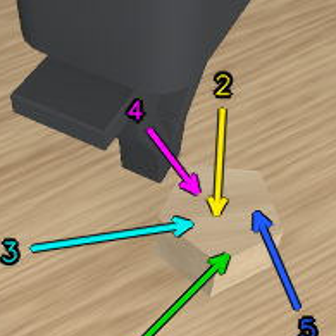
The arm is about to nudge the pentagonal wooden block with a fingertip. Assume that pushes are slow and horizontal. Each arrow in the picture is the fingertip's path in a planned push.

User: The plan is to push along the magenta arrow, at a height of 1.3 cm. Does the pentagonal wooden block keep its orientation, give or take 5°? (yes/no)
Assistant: yes
